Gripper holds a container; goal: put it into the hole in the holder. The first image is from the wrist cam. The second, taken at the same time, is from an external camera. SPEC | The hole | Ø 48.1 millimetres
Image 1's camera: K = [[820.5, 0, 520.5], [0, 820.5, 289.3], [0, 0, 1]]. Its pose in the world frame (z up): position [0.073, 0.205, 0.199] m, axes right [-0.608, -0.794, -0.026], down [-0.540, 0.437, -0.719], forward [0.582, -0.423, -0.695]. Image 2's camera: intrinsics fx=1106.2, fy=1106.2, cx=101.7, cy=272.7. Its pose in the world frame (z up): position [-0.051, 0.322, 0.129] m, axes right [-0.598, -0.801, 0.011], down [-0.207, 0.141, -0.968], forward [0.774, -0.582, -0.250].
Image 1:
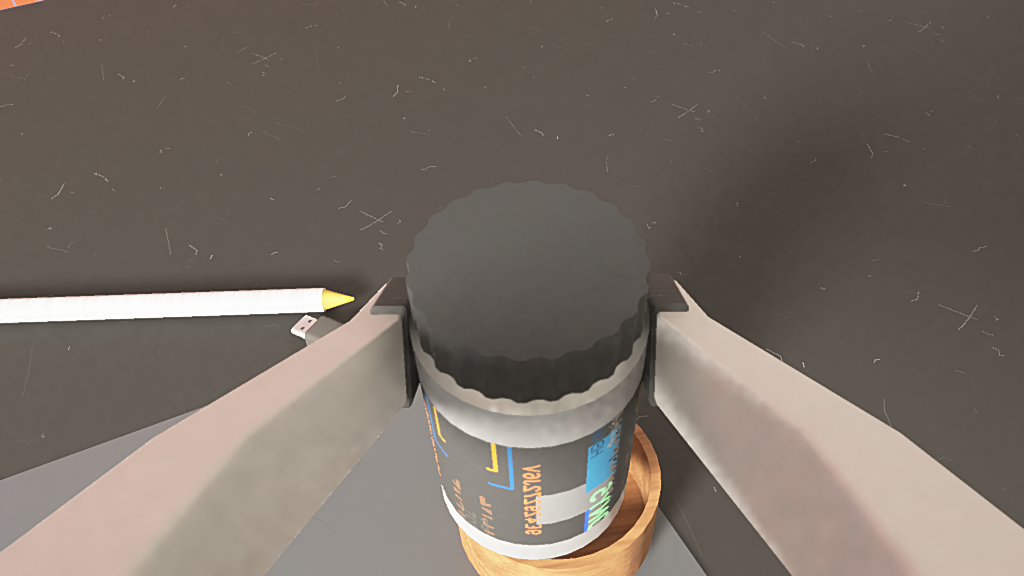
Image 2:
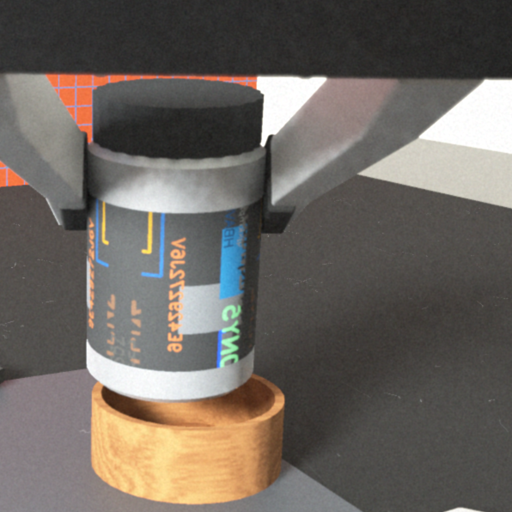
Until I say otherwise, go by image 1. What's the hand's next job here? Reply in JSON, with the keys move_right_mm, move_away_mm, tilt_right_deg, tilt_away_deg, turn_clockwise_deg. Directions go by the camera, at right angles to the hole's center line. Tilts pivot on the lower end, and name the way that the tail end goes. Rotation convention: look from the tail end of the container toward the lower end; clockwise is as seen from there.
{"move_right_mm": 5.5, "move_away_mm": 6.6, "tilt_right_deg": 0, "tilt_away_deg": 5, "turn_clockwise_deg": 0}
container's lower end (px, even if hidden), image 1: (533, 473)
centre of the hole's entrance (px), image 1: (556, 471)
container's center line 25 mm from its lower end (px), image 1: (532, 417)
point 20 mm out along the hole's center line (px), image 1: (556, 424)
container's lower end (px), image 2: (169, 369)
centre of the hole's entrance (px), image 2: (187, 393)
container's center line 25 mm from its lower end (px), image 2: (172, 282)
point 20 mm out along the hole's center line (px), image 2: (189, 324)
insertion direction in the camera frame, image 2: [-0.01, 0.97, 0.25]
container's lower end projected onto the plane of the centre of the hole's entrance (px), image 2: (168, 401)
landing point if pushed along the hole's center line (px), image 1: (534, 494)
